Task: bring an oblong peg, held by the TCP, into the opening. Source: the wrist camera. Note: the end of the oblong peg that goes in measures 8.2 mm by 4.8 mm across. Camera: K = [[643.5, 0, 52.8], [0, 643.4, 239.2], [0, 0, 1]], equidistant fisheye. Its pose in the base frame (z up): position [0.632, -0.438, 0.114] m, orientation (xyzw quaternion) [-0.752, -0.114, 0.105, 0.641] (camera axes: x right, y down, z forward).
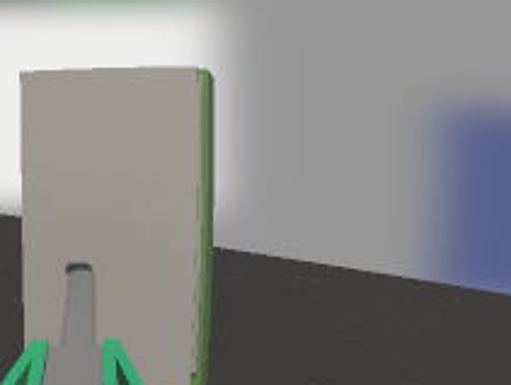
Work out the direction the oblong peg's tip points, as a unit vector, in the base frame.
[-0.24, 0.96, 0.12]
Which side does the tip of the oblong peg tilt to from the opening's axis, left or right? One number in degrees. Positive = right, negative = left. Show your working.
Tip at [81, 277]
50 mm back along its center line: [77, 349]
If it were straight, that would be at [24, 322]
The difference has a component of 50.7 px right
At about 4.13 px/mm, that's 50.7 / 4.13 = 12.3 mm
Its back end leans asin(12.3 / 50) = 14° that way, so its tip points left
=> -14
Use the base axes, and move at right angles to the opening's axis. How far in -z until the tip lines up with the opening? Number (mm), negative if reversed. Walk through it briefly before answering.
Move right ≈ -3.2 mm, along [1.00, 0.00, -0.01]
Move down in the image ≈ -0.1 mm, along [-0.01, 0.00, -1.00]
z: -3.2 × -0.01 + -0.1 × -1.0 = 0.1 mm
=> -0.1
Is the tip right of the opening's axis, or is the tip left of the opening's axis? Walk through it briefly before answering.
Tip at [81, 277], opening at [78, 271]
Gap along the axis ≈ 8.0 mm
Pushed straight in, it lands at [88, 272]
Its miss has a component of 9.7 px right
Scale that way ≈ 3.06 px/mm
Offset = 9.7 / 3.06 = 3.2 mm
=> Right
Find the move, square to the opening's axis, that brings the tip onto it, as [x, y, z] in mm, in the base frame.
[-3.2, 0.0, 0.1]
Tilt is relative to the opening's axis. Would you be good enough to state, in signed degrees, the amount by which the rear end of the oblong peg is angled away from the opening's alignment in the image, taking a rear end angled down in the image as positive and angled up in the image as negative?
+7°
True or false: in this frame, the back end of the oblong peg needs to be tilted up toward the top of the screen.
True
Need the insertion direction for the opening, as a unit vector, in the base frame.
[0.00, 1.00, 0.00]
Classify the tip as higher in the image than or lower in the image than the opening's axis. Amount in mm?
0.1 mm lower
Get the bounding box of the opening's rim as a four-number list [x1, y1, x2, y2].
[64, 262, 92, 280]
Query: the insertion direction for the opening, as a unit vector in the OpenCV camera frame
[0.31, -0.15, 0.94]
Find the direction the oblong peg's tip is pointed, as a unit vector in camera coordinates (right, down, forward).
[0.06, -0.28, 0.96]
